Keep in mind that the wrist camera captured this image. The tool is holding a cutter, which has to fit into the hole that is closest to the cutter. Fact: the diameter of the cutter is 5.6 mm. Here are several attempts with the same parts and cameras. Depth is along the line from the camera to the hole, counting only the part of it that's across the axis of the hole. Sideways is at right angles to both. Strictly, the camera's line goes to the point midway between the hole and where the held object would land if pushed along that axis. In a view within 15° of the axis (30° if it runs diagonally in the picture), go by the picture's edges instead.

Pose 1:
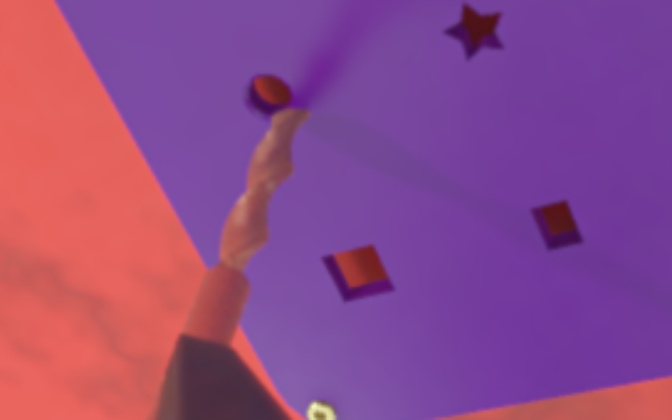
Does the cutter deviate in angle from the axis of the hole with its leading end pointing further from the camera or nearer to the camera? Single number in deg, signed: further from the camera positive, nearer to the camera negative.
0

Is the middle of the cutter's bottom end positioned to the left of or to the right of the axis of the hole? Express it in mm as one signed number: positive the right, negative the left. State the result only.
3.7

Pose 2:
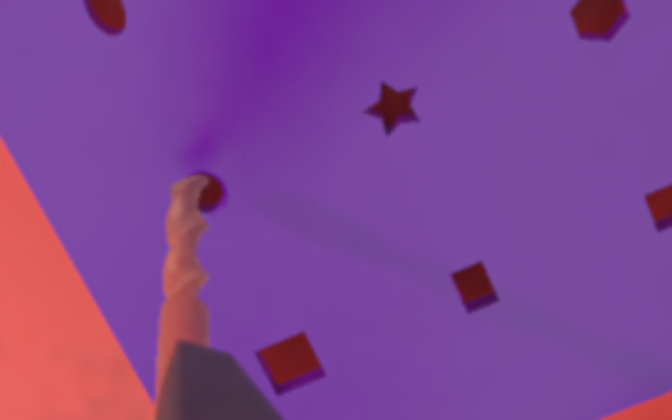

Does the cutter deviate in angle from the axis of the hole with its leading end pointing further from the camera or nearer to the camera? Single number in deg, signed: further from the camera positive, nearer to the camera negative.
-4

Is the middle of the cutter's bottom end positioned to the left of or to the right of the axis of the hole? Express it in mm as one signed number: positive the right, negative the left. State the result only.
-2.1

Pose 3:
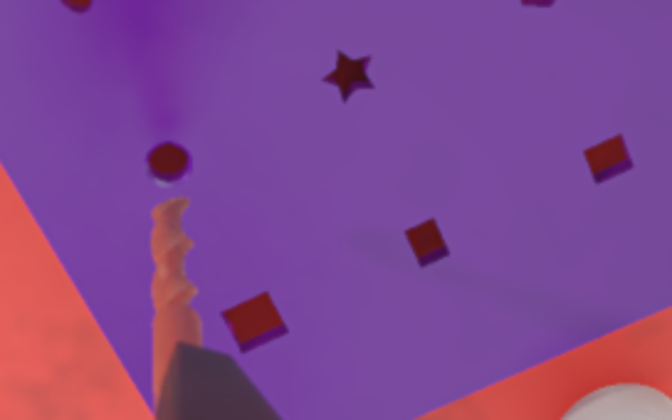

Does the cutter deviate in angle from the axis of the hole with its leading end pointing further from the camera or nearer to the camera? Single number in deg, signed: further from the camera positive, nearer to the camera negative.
0

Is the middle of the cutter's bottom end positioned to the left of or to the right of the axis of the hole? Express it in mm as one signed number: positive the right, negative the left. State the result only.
0.0

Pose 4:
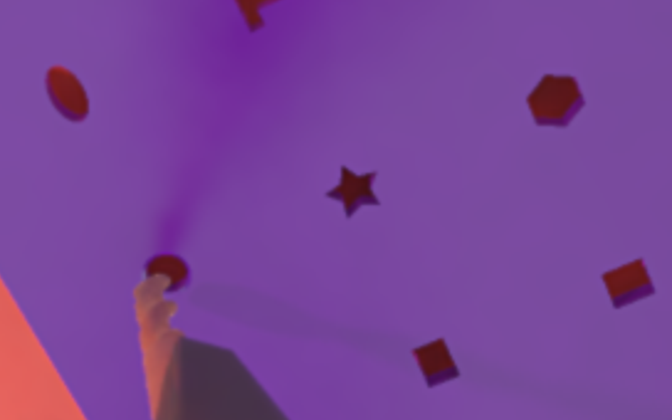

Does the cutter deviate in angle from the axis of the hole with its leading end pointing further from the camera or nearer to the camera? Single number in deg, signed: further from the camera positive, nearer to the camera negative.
11

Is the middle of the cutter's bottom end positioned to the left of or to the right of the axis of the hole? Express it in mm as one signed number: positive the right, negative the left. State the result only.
-1.8

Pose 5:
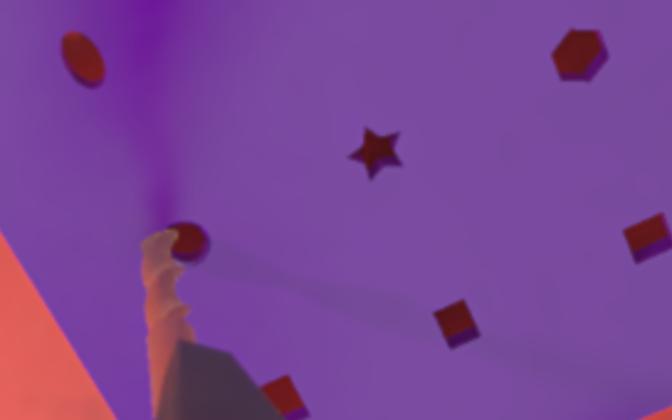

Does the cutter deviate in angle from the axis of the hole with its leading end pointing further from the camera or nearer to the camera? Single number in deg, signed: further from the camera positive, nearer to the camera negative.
5

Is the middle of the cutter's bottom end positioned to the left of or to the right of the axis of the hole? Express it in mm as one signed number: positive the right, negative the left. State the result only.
-3.5

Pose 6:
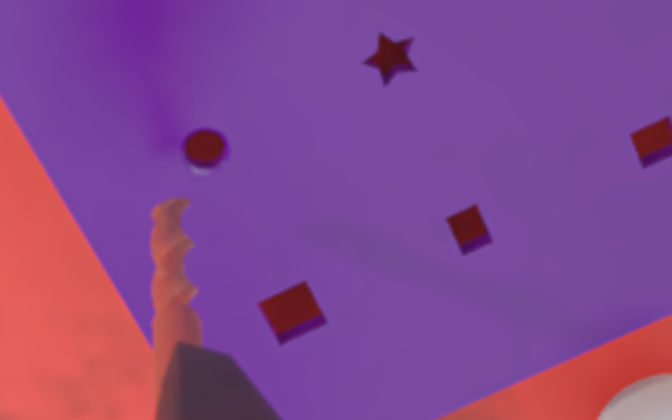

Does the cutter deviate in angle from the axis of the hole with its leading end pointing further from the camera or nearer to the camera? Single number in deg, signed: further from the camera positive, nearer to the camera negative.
0

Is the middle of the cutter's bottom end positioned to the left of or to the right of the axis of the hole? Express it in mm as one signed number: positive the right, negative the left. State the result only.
-5.4

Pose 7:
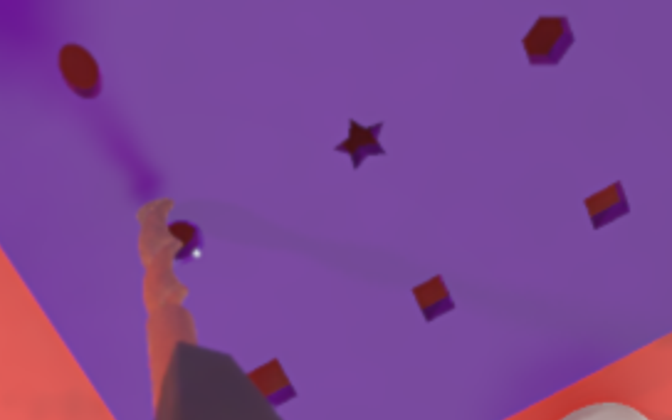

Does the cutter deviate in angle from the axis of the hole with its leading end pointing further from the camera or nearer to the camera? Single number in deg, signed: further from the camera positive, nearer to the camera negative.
6

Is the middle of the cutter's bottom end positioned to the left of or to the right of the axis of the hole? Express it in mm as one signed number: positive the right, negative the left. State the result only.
-1.2

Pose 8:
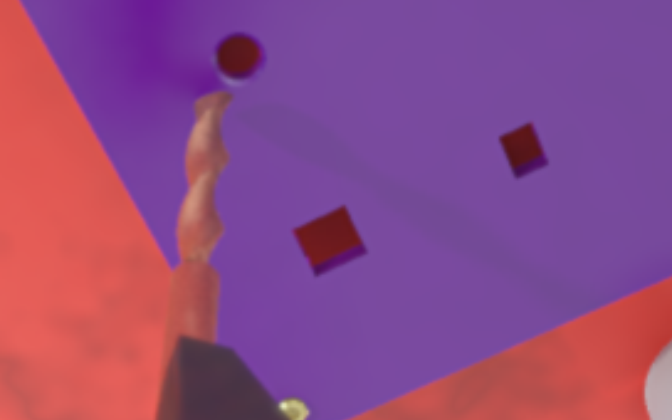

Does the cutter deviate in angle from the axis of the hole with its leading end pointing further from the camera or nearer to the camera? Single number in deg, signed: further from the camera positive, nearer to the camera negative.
-15

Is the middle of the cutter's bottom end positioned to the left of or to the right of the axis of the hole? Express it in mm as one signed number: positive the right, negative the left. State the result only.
-4.1
